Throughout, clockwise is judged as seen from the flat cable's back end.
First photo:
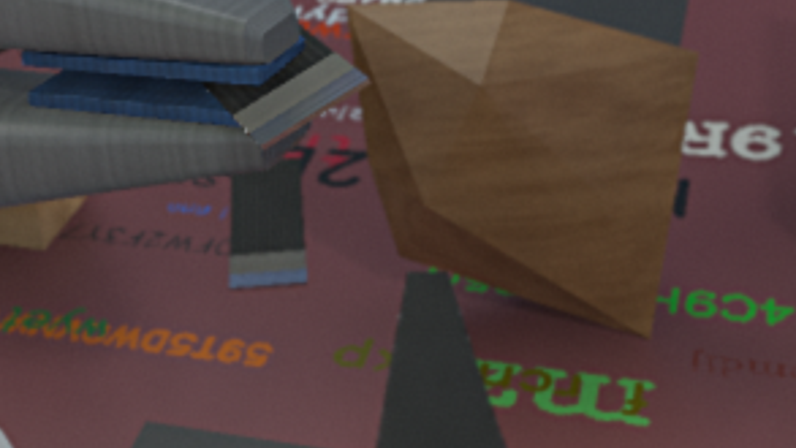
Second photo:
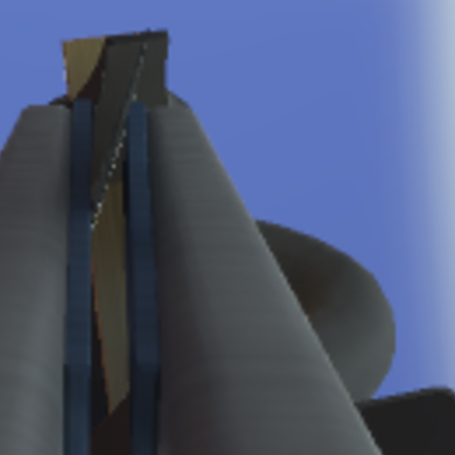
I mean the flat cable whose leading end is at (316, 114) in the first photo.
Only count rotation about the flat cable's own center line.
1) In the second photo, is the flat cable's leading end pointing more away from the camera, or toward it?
Away
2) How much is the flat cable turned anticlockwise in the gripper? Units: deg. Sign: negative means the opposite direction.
-19
